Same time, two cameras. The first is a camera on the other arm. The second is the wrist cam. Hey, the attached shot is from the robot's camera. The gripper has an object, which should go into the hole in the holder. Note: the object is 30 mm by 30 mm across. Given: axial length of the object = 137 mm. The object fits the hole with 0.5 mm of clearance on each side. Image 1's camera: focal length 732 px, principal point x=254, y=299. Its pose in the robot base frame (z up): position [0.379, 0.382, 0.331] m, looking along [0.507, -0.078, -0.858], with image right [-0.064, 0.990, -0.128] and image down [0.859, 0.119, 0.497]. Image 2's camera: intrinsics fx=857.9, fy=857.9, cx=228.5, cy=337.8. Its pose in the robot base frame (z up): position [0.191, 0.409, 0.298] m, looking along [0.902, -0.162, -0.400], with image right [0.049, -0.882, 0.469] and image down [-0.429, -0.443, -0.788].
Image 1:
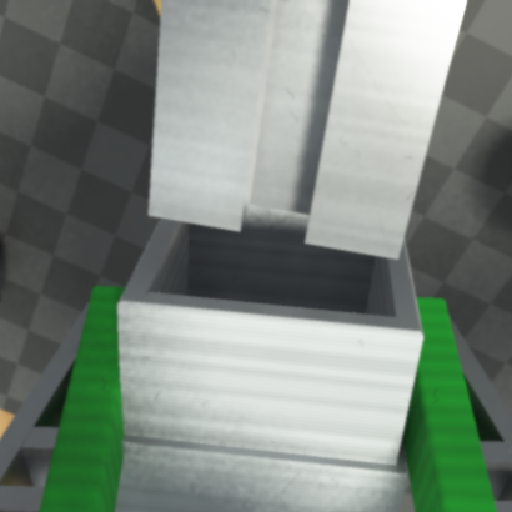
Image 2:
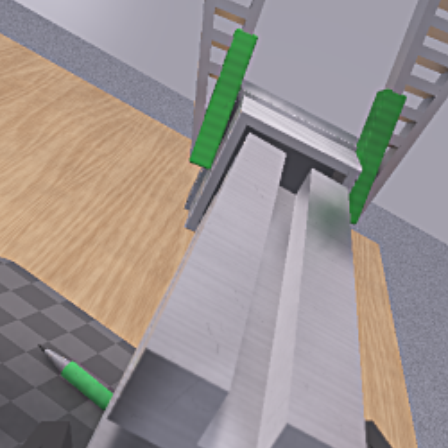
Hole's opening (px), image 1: x=279, y=249
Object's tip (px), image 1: x=284, y=190
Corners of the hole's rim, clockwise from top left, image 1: x=189, y=197, x=381, y=215, x=396, y=317, x=147, y=291
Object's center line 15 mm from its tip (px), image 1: x=302, y=79
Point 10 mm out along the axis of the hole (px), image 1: x=284, y=183
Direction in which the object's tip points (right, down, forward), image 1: [-0.13, 0.85, 0.51]
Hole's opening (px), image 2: x=271, y=199
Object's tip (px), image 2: x=271, y=208
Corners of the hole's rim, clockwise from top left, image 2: x=246, y=124, x=347, y=175, x=294, y=269, x=198, y=223
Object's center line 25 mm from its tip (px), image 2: x=264, y=235
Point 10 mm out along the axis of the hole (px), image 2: x=271, y=210
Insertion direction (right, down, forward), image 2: [0.05, -0.43, 0.90]
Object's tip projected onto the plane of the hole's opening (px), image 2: x=271, y=199
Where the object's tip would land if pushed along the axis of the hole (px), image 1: x=279, y=249
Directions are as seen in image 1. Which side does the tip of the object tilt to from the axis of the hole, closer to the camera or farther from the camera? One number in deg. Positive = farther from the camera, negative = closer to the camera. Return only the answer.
0
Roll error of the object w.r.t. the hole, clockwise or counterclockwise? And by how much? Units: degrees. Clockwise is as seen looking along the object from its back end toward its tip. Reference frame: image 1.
2 degrees clockwise
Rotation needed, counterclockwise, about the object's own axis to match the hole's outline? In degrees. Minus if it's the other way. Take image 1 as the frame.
2
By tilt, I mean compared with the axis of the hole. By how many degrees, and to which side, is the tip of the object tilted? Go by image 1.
4° to the left
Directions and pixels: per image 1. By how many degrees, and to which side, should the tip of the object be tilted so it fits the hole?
4° to the right
